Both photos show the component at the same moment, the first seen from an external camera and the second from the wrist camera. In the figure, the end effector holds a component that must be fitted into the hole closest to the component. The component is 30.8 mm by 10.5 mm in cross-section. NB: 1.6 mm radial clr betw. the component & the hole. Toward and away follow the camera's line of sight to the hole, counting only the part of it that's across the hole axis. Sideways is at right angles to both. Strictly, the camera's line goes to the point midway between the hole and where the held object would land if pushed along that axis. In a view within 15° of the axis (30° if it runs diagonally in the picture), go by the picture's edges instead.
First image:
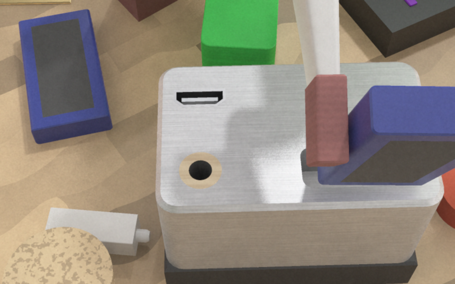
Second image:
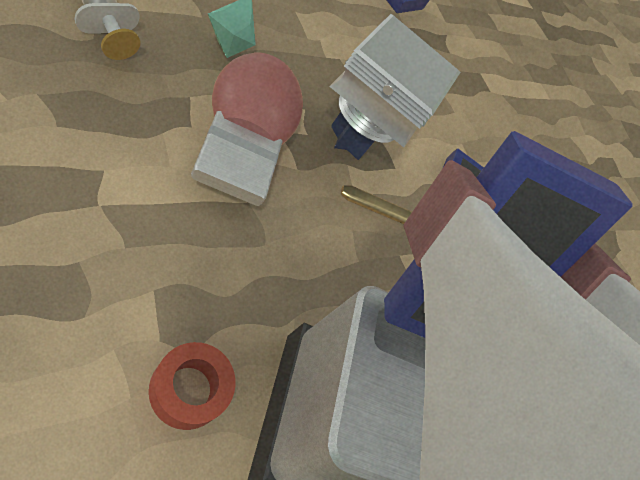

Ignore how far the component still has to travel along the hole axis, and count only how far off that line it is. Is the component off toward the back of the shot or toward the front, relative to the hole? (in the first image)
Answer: Toward the front
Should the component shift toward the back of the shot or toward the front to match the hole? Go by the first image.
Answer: Toward the back
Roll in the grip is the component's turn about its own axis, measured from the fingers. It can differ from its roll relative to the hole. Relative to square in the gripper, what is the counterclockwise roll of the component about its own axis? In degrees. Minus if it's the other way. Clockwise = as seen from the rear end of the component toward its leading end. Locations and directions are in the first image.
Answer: -1
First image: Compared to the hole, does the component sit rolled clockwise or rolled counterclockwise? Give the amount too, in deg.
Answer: clockwise, 1°
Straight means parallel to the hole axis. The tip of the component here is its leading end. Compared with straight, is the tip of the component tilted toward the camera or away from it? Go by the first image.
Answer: The tip is tilted 17° away from the camera.
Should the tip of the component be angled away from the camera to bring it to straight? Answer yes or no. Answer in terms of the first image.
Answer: no
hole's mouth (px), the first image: [359, 166]
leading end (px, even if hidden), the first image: [370, 167]
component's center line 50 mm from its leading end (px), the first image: [430, 121]
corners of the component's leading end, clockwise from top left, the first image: [318, 150], [421, 151], [423, 184], [319, 183]
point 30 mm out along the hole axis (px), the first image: [377, 105]
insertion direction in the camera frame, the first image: [0.00, 0.54, 0.84]
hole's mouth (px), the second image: [425, 346]
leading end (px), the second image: [430, 328]
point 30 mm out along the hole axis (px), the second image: [497, 311]
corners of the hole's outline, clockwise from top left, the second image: [379, 304], [473, 346], [471, 388], [372, 346]
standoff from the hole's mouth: 5 mm
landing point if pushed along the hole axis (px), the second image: [420, 333]
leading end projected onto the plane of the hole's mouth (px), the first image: [368, 175]
